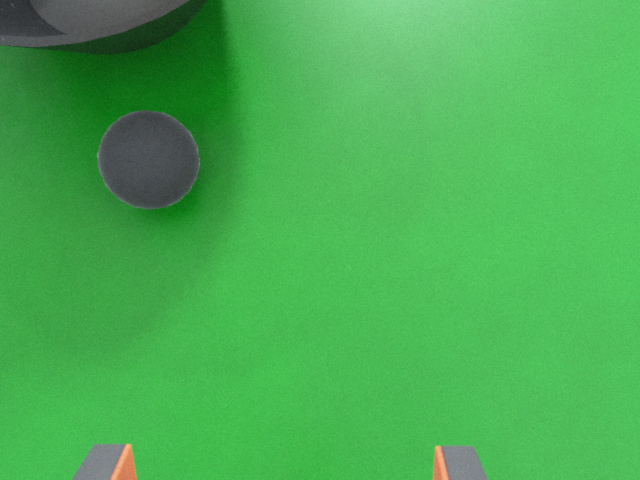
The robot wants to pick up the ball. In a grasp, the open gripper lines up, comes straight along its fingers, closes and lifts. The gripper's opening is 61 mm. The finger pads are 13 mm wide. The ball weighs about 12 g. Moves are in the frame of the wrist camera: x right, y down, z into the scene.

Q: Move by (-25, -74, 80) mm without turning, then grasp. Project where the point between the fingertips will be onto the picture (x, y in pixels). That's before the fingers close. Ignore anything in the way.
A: (224, 158)

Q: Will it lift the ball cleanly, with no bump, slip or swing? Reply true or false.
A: false

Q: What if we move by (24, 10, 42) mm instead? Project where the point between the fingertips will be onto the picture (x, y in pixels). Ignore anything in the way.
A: (379, 446)
